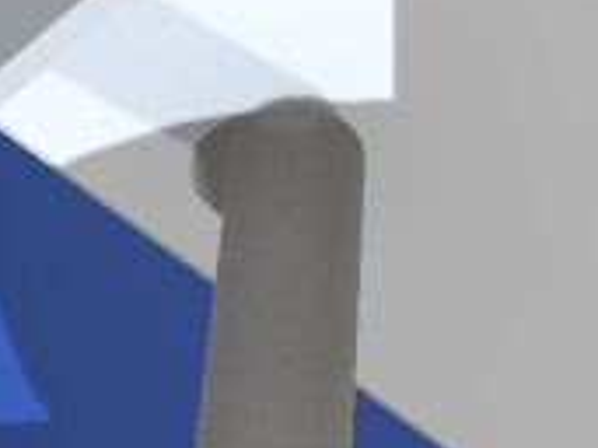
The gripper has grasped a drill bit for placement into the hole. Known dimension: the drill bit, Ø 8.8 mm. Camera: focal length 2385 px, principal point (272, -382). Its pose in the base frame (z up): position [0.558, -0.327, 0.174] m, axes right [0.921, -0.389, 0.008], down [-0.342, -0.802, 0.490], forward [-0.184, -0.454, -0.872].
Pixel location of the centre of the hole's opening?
(264, 169)

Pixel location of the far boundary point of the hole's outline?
(265, 225)

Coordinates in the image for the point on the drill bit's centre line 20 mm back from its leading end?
(279, 384)

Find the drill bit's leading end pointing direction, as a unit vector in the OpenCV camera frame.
[0.07, -0.49, 0.87]

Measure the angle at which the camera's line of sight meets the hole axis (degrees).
42°

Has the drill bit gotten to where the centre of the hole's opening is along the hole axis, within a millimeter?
yes

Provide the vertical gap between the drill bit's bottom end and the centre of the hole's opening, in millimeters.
0.4 mm

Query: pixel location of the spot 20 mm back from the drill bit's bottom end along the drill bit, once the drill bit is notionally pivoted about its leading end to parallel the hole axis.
(304, 385)

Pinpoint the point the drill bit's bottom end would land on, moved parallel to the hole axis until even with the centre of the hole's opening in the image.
(298, 143)

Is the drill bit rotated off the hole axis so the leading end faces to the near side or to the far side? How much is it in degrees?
0°

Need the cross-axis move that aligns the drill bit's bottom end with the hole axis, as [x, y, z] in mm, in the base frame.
[-2.9, -1.2, 0.0]

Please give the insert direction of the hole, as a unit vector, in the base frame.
[0.00, 0.00, -1.00]

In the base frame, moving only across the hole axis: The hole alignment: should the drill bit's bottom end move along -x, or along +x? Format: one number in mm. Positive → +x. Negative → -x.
-2.9

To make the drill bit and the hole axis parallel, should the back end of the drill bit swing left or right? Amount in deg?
right, 4°

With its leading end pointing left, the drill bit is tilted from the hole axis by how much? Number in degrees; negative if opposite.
-4

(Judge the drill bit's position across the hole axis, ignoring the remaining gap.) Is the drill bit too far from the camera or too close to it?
Too close to the camera, by 2.2 mm.

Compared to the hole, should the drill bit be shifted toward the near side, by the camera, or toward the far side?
Toward the far side, 2.2 mm.

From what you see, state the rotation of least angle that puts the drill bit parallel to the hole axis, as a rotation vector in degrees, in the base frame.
[2, 4, 0]

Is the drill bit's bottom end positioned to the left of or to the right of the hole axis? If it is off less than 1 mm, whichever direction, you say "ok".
right

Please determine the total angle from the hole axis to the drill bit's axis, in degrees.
4°
